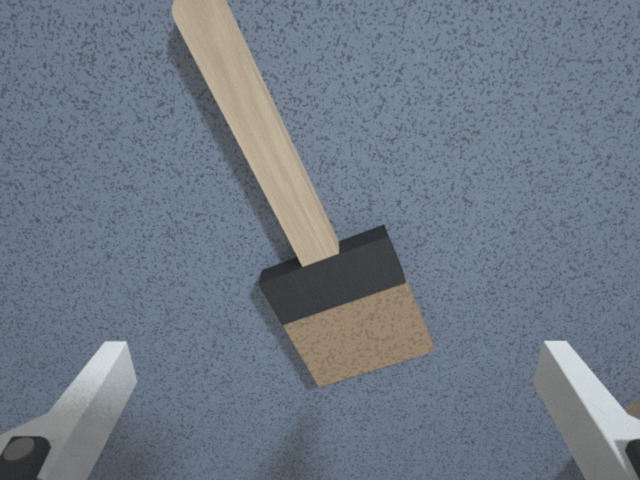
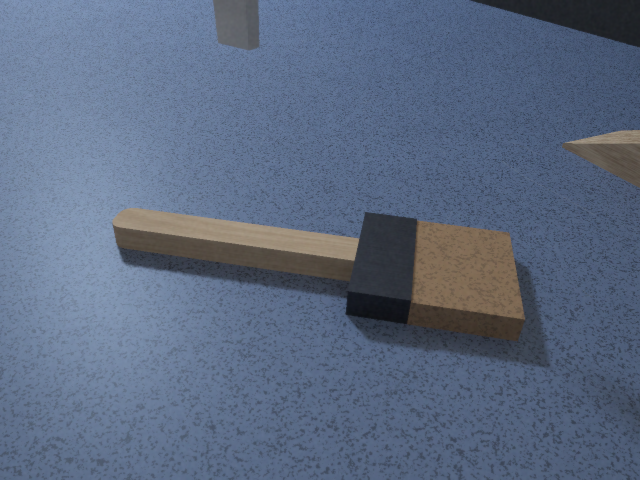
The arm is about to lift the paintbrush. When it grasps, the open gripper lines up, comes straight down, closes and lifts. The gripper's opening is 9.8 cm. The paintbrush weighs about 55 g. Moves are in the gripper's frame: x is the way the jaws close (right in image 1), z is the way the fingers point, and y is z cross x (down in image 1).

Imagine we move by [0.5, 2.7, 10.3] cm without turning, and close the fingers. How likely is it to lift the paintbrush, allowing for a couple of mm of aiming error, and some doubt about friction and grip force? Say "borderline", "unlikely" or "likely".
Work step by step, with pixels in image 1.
Open fingertips: [238, 254] and [447, 253]
Their height above the table: 0.5 cm
Way in: clear.
The fingers overlap it by 0.8 cm from their tips.
Width at the pads: 5.2 cm
Once gripped, the pads press on it about 20° from head-on.
Weight: about 55 g
Center of mass: [322, 257], 0.7 cm horizontally from the middle of where it's gripped
The pads can hold that.
Answer: likely

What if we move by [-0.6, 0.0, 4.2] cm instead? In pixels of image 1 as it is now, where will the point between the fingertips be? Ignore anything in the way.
[314, 271]

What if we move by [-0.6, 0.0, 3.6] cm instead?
[311, 283]
